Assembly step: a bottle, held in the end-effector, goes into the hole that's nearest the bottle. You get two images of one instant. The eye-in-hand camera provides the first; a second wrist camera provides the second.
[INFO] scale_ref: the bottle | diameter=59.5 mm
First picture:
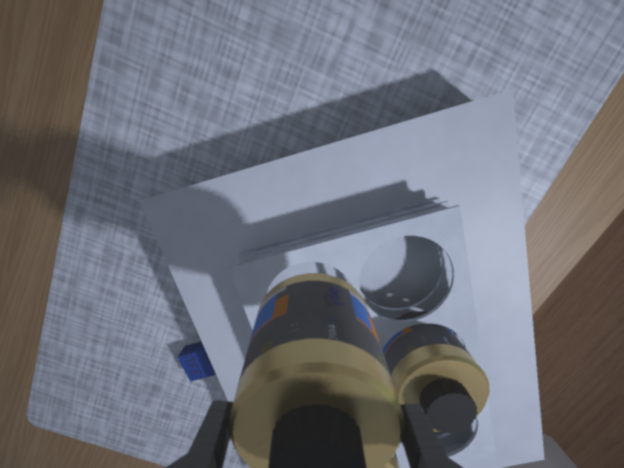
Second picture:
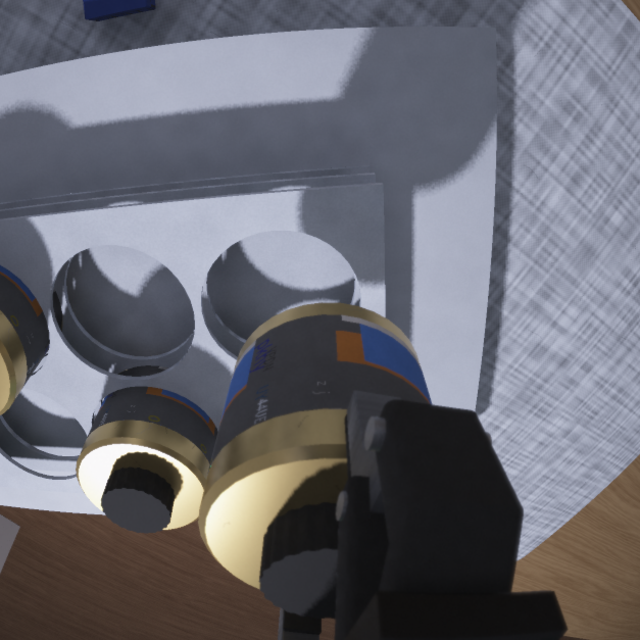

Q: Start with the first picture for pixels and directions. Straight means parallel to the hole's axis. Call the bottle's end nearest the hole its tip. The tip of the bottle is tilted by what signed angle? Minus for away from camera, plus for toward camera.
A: +4.0°
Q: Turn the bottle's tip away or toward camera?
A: away
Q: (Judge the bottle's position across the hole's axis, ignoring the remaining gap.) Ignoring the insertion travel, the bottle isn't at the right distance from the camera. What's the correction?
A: Move it farther from the camera.
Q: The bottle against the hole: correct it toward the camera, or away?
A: away
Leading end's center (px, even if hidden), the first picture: [313, 321]
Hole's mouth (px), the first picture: [311, 304]
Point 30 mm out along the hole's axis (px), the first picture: [311, 329]
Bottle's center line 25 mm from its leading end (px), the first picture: [314, 354]
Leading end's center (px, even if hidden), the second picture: [327, 382]
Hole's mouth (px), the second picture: [281, 306]
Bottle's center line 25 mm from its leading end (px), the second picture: [328, 433]
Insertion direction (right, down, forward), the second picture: [-0.06, -0.36, 0.93]
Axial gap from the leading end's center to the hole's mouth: 45.3 mm
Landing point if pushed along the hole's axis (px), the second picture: [318, 314]
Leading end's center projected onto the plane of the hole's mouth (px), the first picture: [312, 284]
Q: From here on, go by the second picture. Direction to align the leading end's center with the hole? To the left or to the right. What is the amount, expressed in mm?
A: 14.4 mm left
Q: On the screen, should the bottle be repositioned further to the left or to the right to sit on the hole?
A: It should be repositioned further to the left.
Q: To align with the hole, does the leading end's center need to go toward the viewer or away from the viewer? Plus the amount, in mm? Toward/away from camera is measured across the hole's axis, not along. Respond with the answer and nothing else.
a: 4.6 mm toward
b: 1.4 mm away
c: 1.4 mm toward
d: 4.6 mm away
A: a
